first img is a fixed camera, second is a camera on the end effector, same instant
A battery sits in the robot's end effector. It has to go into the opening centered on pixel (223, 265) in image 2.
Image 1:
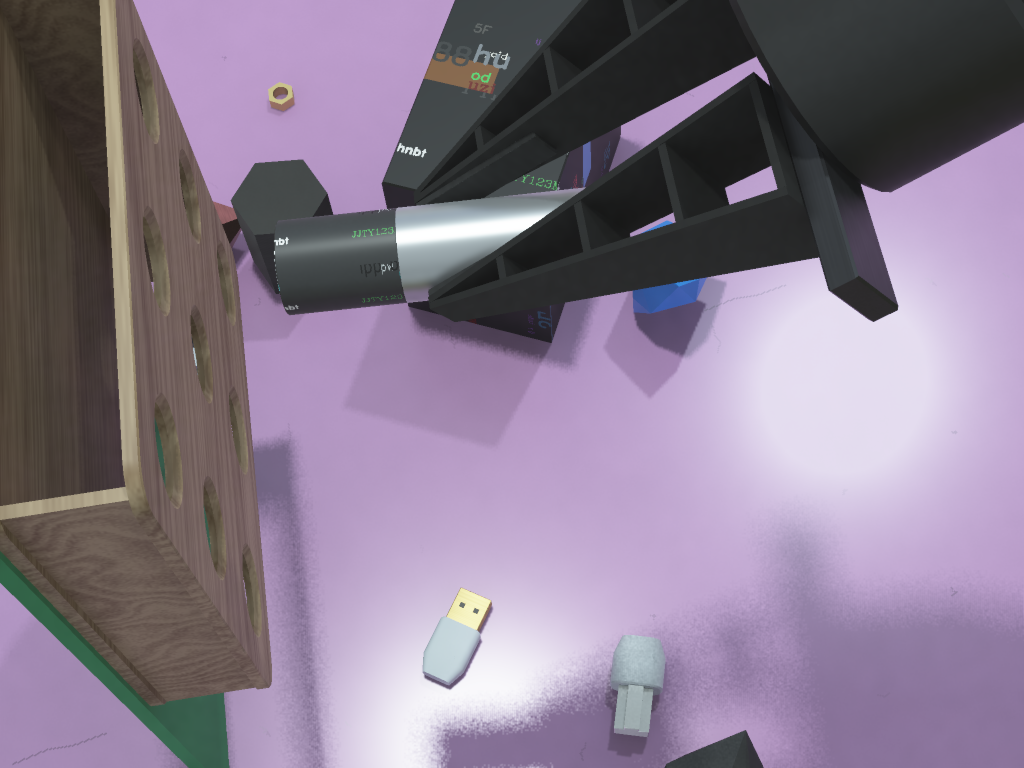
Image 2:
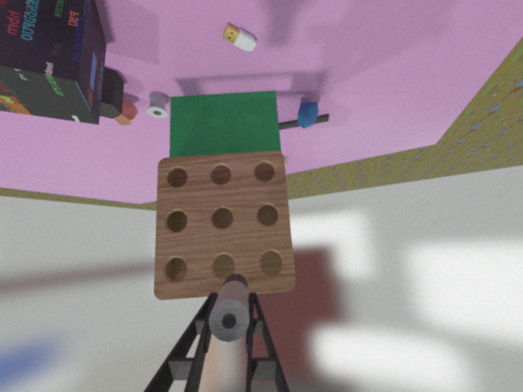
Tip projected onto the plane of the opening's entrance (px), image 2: (239, 279)
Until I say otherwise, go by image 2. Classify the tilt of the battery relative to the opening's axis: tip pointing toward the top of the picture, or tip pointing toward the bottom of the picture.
Up
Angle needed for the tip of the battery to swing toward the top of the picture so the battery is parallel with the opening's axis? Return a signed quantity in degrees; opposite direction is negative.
-1.8
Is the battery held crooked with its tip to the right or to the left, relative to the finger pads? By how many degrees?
4.3° left
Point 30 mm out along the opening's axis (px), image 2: (217, 270)
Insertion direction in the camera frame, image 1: [-0.99, 0.15, -0.02]
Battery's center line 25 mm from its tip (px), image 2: (233, 295)
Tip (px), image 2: (235, 286)
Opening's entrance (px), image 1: (157, 261)
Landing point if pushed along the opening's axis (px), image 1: (145, 289)
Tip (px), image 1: (283, 268)
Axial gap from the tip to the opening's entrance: 31 mm
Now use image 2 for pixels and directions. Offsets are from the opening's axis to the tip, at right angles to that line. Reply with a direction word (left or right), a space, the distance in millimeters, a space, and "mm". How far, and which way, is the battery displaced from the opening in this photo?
right 16 mm
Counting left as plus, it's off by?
-16 mm
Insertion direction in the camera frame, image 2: [0.00, 0.20, 0.98]
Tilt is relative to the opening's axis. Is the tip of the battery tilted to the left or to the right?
The tip is tilted to the left.
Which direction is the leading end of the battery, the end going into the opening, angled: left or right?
left
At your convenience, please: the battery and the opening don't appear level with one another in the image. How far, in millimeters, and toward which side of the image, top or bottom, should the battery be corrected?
Toward the top, 13 mm
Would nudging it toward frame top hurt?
No
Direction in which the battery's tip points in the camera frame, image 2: [-0.07, 0.17, 0.98]
